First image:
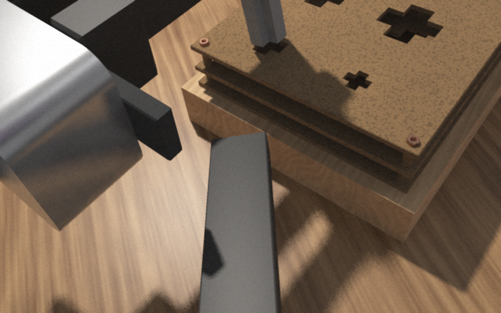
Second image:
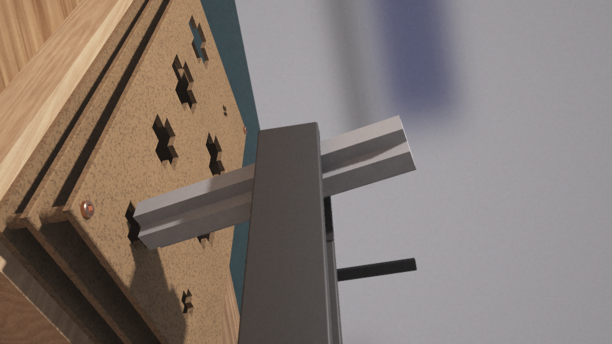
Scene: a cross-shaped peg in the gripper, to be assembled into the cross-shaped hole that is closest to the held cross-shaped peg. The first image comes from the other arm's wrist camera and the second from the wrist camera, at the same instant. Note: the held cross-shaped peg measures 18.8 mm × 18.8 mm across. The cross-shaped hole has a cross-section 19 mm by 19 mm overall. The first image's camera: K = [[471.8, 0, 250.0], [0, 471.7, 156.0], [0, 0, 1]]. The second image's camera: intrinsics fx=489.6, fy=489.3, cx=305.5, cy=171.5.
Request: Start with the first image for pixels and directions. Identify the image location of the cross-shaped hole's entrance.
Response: (269, 42)
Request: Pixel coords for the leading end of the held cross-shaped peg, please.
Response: (268, 36)
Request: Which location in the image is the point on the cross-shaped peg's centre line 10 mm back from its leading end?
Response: (264, 19)
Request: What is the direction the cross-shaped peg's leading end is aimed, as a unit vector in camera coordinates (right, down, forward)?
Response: [0.21, 0.69, 0.69]
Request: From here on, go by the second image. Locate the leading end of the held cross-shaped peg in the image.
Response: (149, 225)
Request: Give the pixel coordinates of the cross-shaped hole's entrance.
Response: (138, 225)
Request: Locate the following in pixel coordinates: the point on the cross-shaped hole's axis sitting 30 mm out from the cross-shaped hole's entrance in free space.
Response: (212, 213)
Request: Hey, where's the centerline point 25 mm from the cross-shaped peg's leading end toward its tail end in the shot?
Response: (206, 207)
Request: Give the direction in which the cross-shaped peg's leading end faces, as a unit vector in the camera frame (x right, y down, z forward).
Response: [-0.93, 0.30, 0.22]
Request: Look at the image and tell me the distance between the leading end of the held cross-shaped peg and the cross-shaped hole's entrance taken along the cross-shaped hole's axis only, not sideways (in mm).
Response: 5 mm
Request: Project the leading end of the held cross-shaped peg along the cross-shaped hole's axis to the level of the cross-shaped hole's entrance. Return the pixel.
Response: (138, 227)
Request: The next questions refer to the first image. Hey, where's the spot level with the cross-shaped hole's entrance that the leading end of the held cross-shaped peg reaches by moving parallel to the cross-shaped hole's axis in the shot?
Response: (268, 43)
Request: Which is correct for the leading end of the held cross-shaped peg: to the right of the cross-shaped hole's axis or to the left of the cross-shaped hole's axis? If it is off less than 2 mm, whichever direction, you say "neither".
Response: neither
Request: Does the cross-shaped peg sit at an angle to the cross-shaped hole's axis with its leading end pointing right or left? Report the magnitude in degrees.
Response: right, 7.5°
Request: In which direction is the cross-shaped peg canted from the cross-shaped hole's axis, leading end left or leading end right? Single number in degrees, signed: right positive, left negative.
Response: 7.5
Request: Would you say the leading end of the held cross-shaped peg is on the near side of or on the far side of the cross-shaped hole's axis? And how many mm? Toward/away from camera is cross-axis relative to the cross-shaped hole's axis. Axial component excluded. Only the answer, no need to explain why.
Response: near side, 1 mm
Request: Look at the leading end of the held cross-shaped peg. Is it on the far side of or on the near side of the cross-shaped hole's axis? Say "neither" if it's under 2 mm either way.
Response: neither
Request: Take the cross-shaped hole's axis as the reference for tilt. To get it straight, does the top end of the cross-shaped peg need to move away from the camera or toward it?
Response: Toward
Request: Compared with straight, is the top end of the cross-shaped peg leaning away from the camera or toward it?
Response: Away
